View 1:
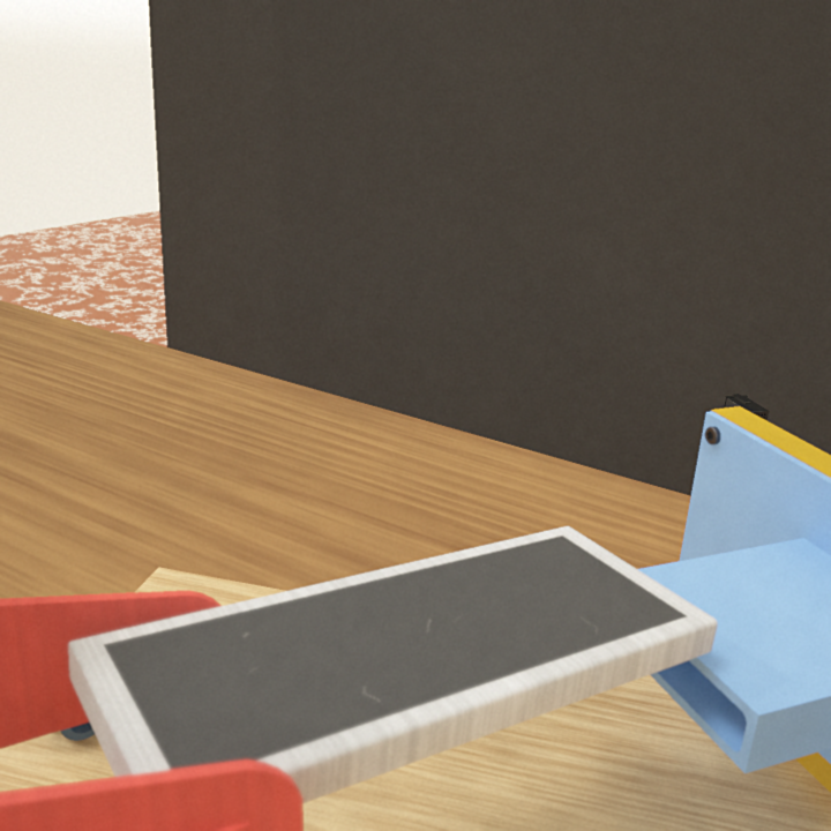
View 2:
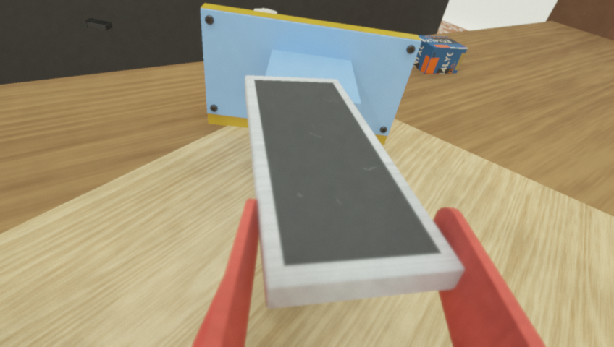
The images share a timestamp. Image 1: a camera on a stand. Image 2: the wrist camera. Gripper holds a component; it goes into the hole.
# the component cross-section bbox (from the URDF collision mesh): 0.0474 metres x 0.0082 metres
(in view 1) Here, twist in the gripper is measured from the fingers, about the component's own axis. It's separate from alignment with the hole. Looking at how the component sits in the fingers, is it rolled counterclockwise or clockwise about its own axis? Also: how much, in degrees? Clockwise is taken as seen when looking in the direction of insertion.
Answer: clockwise, 4°
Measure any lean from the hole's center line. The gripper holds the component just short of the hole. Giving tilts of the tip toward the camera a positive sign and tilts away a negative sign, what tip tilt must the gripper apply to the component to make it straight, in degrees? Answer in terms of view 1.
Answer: +11°
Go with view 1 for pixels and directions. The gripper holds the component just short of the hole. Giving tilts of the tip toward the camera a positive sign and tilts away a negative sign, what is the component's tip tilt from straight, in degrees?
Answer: -11°
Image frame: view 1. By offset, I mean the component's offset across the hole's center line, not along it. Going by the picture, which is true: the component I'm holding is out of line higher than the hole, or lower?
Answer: higher
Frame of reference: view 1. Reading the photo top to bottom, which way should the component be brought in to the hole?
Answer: Toward the bottom
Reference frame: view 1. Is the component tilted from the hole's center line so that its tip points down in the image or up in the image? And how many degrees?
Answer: up, 4°
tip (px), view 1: (633, 584)
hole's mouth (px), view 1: (670, 664)
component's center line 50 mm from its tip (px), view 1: (456, 636)
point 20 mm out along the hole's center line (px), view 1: (594, 682)
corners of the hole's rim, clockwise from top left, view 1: (613, 587), (748, 717), (739, 756), (607, 622)
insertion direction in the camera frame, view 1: [0.93, -0.10, 0.36]
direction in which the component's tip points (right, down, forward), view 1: [0.84, -0.11, 0.54]
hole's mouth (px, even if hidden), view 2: (309, 109)
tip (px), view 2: (292, 84)
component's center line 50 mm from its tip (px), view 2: (311, 135)
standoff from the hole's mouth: 4.8 mm
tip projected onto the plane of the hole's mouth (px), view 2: (292, 80)
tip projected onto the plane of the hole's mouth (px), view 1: (650, 580)
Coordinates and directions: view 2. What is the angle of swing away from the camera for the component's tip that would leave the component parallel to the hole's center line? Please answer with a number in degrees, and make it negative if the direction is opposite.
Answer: -3
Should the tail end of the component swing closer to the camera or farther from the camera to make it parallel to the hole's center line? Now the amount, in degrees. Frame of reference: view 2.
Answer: farther, 3°
